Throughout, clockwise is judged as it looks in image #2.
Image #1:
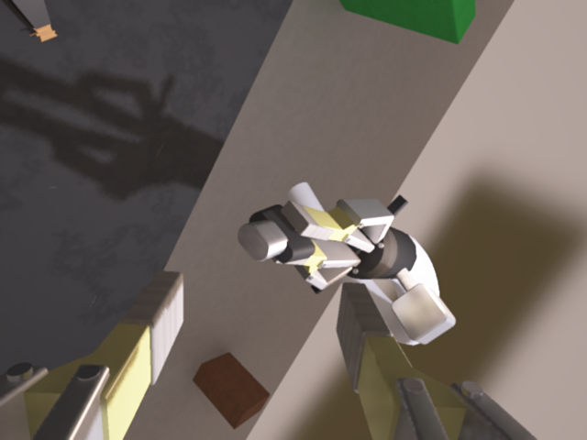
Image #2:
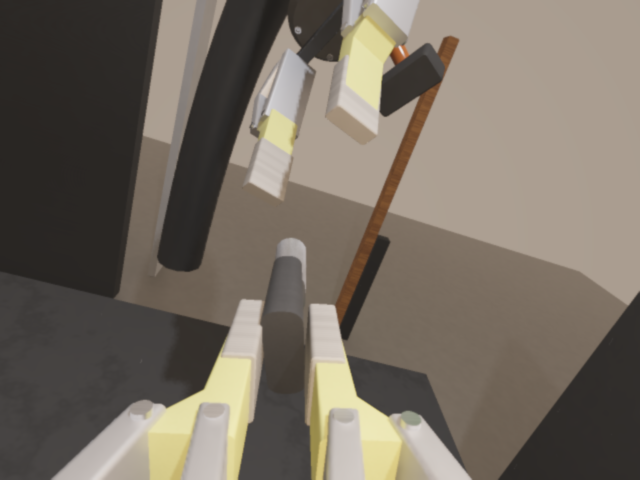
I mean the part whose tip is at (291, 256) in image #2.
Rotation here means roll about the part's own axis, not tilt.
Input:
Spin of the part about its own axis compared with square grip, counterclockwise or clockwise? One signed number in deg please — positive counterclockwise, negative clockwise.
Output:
+6

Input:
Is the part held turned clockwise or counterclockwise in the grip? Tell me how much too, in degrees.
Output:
6° counterclockwise
